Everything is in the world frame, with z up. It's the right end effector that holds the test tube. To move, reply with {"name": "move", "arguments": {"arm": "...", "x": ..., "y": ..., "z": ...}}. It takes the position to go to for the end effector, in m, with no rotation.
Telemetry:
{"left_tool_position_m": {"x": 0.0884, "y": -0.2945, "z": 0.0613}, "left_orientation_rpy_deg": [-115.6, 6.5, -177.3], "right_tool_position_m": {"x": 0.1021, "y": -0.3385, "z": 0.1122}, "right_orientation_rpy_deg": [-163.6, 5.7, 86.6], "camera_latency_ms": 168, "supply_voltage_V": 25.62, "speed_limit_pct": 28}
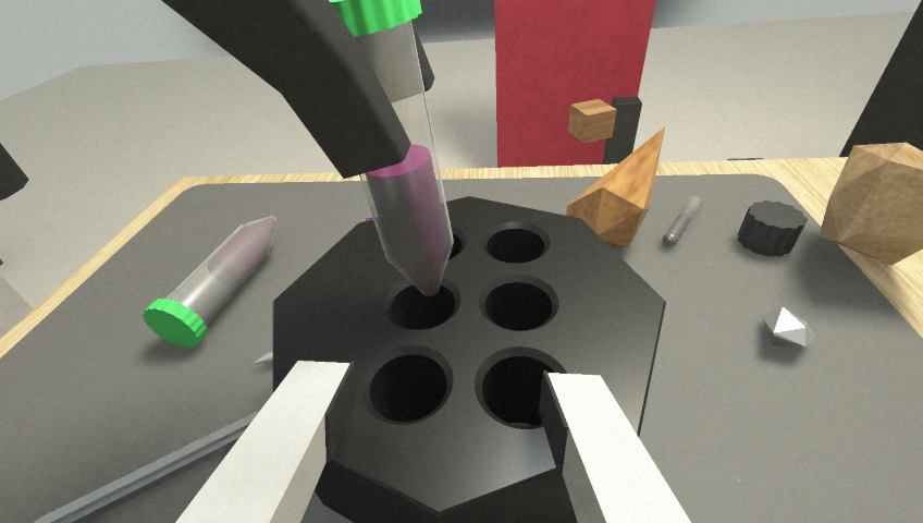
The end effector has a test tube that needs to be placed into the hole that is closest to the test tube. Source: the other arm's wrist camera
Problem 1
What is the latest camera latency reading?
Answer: 168 ms

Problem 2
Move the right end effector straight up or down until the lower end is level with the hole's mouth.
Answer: {"name": "move", "arguments": {"arm": "right", "x": 0.1021, "y": -0.3385, "z": 0.1093}}
